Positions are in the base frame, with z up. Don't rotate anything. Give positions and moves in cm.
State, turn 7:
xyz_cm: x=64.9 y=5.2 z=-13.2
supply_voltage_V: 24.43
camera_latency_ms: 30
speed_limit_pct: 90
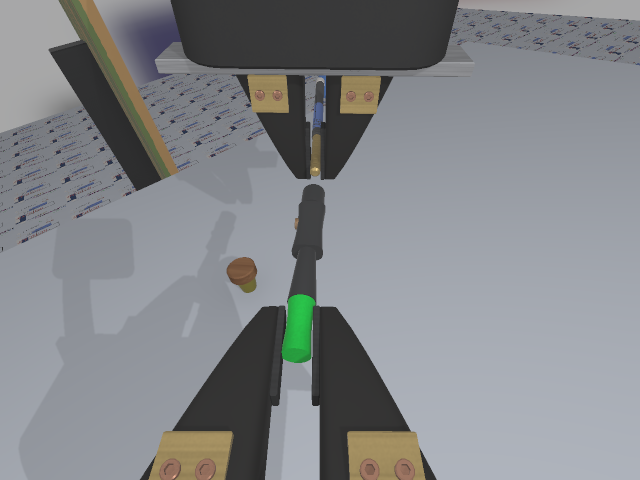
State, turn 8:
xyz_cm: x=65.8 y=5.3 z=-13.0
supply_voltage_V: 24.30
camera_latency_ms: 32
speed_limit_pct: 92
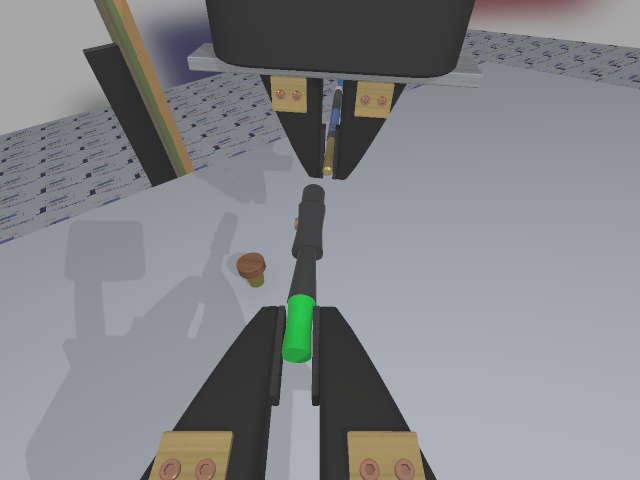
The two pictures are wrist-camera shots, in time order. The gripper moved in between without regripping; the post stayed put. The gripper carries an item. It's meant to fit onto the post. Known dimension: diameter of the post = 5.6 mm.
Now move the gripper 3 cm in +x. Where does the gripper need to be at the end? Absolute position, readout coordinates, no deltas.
x=68.8 y=5.3 z=-13.0
